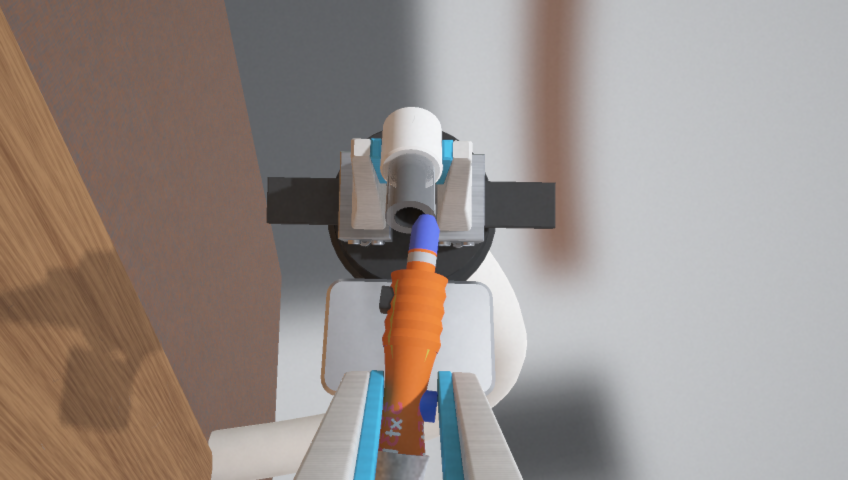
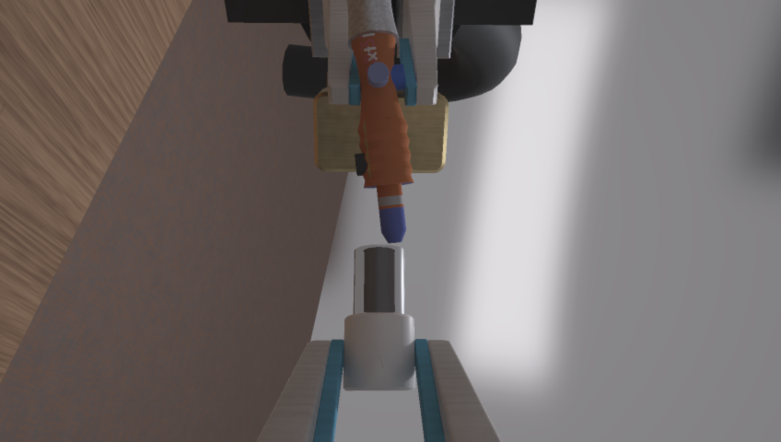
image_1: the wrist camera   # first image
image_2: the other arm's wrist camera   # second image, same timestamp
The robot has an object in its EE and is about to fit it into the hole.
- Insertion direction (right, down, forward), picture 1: [0.00, -0.79, 0.62]
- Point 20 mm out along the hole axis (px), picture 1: [408, 313]

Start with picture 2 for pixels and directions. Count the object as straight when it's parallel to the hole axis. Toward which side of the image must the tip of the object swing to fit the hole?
Left

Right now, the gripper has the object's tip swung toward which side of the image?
Right
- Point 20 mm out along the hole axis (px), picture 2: [379, 152]
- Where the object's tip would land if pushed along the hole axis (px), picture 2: [395, 255]

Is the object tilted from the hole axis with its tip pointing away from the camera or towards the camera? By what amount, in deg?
19 deg away

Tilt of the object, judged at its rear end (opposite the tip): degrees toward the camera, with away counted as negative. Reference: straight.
19°
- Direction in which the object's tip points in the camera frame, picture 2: [0.11, 0.99, 0.01]
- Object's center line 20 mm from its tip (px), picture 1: [412, 330]

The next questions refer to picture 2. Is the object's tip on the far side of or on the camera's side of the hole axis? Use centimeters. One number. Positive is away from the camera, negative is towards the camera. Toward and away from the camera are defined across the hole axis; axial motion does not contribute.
0.3

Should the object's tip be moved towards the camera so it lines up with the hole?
Yes
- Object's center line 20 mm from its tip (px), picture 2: [383, 138]

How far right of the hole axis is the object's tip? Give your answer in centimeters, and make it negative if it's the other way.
0.3
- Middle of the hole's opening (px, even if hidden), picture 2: [379, 251]
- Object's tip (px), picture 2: [395, 242]
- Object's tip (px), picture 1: [427, 217]
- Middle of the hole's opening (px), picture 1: [410, 217]
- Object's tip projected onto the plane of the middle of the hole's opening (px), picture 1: [427, 205]

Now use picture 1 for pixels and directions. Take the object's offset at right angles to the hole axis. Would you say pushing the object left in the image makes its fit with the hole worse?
No
